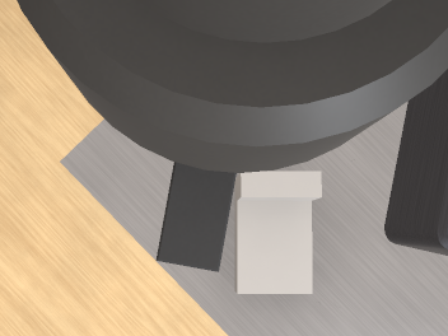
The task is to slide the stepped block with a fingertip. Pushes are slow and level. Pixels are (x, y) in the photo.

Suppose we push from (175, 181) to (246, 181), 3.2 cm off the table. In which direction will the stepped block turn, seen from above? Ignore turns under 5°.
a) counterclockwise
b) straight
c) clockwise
c

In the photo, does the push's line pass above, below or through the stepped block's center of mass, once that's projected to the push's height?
Above it
